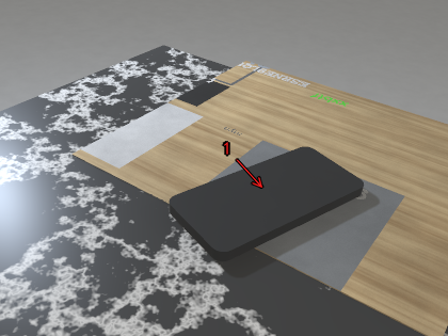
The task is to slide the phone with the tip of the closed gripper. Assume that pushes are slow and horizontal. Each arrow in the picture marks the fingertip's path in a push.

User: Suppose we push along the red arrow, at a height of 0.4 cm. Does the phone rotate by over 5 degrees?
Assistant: No.
